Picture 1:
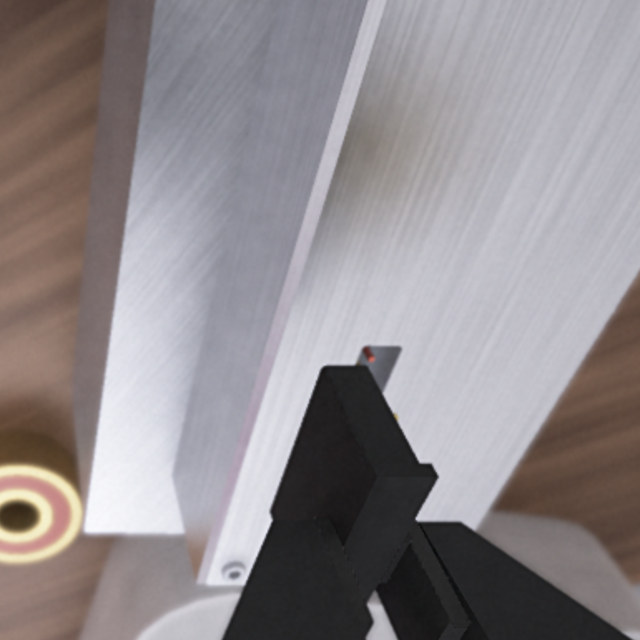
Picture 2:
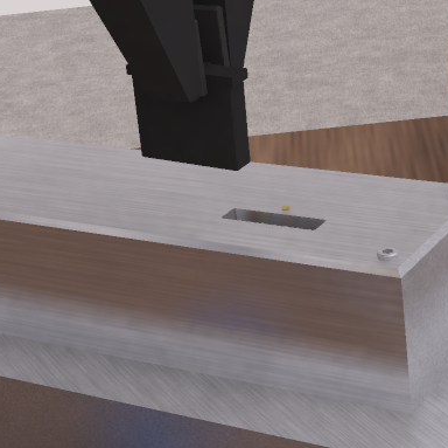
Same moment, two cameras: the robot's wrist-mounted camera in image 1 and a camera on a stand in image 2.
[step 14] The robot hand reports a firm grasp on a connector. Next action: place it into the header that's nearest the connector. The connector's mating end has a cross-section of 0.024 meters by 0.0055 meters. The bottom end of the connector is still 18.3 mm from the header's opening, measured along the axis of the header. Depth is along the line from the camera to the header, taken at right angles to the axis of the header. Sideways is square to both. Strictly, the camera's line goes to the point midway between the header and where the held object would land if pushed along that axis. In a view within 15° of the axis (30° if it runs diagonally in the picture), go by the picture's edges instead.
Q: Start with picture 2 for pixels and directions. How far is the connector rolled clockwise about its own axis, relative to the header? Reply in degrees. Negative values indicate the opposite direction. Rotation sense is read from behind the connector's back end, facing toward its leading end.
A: -1
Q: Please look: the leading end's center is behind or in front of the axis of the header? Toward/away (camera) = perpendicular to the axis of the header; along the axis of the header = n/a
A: In front
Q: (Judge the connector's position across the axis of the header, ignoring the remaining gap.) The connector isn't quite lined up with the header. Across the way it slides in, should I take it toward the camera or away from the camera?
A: away
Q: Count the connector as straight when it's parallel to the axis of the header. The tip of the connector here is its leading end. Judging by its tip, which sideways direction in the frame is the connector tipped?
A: Left
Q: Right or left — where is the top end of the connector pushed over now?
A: It is pushed over to the right.
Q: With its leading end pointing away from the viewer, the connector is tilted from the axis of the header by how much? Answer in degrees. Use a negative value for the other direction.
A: 1
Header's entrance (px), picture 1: [353, 417]
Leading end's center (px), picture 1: [313, 444]
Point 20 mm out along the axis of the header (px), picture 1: [399, 505]
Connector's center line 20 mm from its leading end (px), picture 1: [362, 563]
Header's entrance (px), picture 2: [273, 219]
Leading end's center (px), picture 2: [195, 159]
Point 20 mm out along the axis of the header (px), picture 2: [262, 132]
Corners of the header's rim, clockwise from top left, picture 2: [220, 218], [233, 208], [327, 220], [314, 230]
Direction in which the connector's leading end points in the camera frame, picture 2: [0.06, 0.87, 0.49]
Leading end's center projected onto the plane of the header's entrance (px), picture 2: [207, 239]
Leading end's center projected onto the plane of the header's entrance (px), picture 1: [278, 366]
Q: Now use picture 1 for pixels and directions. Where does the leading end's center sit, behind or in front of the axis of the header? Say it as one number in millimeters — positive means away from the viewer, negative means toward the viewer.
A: -14.9
